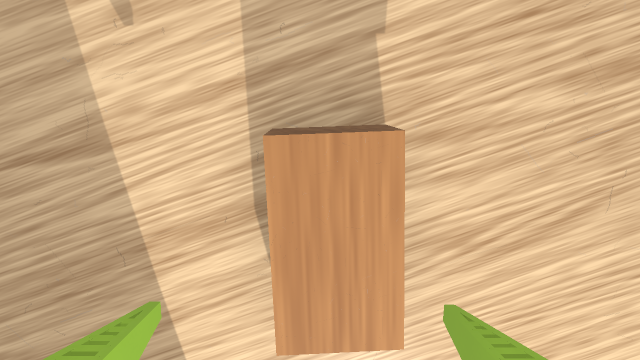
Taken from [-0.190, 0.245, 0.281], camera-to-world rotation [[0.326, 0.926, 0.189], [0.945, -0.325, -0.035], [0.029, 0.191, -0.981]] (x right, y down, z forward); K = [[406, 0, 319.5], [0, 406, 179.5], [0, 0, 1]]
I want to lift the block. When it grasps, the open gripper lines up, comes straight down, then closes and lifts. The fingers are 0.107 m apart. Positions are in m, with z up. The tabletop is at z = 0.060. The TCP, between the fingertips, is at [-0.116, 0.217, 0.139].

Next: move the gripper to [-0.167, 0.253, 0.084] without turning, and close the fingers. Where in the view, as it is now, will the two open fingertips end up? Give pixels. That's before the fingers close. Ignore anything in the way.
[228, 138] and [447, 143]

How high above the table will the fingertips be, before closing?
0.024 m

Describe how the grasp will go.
It's held firmly, and lifts cleanly.

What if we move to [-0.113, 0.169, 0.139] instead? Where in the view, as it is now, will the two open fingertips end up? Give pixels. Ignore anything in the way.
[47, 358] and [328, 359]

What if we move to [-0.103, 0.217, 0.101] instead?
[201, 293] and [424, 296]

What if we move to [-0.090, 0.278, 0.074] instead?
[329, 256] and [524, 258]

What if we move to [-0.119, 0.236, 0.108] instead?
[222, 256] and [459, 259]

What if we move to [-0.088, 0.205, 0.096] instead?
[190, 322] and [406, 324]

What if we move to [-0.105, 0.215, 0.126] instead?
[179, 319] and [435, 321]
